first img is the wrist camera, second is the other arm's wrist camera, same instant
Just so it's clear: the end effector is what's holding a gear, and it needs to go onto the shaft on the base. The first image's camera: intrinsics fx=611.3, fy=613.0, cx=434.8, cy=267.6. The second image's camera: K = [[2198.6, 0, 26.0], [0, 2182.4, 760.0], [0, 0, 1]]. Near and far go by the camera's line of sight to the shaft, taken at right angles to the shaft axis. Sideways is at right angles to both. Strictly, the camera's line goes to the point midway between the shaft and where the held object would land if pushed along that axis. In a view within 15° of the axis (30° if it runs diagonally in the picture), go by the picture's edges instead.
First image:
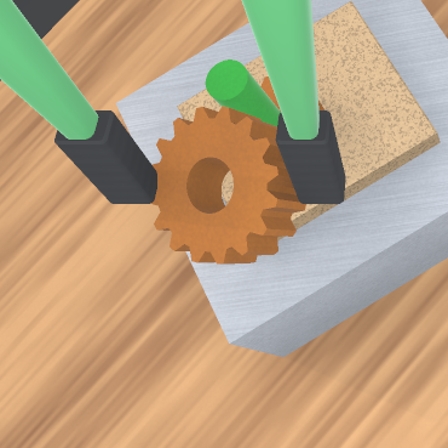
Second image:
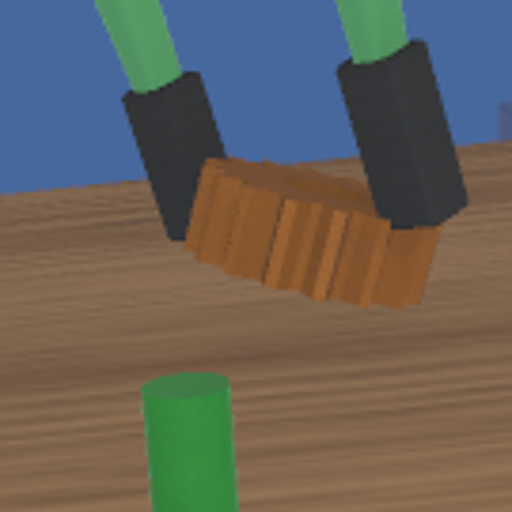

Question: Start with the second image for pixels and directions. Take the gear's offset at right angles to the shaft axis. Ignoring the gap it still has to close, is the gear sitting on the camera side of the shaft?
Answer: No
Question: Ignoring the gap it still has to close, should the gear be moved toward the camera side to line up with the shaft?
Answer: Yes
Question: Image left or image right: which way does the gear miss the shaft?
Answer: Image right
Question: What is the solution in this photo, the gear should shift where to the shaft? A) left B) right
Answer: A
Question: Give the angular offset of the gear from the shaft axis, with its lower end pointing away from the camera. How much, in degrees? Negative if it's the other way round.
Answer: -3
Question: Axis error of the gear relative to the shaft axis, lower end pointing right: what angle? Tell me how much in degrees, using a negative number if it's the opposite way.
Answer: -18
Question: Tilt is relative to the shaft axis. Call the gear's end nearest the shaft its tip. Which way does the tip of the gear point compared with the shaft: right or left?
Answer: Left
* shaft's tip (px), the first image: [226, 79]
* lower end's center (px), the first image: [243, 190]
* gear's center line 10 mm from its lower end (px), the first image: [213, 186]
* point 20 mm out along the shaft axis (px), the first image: [182, 30]
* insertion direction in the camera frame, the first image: [0.14, 0.23, 0.96]
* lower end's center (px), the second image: [302, 273]
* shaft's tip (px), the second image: [185, 385]
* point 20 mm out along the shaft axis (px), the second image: [172, 224]
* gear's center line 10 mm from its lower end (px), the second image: [321, 198]
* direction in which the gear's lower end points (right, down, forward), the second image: [-0.20, 0.89, 0.41]
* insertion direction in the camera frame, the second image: [0.11, 0.89, 0.44]
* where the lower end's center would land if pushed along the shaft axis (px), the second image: [304, 313]
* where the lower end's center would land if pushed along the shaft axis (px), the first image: [253, 198]
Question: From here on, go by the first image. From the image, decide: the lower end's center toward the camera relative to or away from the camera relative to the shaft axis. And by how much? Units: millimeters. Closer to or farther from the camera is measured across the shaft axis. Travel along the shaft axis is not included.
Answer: toward, 28.7 mm
